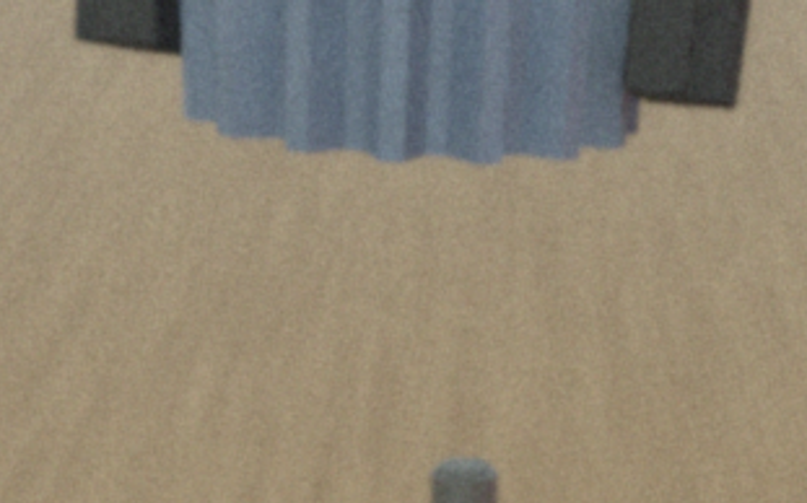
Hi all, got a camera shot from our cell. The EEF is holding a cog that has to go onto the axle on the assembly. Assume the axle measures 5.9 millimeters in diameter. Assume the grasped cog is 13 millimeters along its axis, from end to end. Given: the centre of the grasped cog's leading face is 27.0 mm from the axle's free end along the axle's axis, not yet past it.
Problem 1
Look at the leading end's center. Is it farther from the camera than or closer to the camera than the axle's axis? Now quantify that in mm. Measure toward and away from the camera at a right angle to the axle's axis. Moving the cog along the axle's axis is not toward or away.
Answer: farther, 10.0 mm
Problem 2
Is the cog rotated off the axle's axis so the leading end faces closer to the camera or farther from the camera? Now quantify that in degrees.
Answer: farther, 4 deg
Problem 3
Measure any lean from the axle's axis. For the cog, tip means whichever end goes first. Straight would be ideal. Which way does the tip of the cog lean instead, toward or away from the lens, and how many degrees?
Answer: Away from the lens, 4°
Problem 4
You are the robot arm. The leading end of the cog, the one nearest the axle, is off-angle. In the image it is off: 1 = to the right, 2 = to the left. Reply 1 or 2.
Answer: 2
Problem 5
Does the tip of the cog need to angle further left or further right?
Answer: Further right
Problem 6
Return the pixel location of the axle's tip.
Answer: x=464, y=464
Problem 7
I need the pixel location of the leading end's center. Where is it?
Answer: x=410, y=117
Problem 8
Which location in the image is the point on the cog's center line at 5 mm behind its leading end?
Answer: x=412, y=53
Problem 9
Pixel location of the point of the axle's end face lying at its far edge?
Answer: x=463, y=457
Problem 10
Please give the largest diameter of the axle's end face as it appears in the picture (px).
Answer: 49 px
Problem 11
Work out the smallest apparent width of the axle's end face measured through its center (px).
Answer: 14 px
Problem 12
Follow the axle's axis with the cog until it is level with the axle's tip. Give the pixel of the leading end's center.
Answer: x=414, y=433
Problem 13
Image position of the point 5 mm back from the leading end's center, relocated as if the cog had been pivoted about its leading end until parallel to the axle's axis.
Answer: x=409, y=53
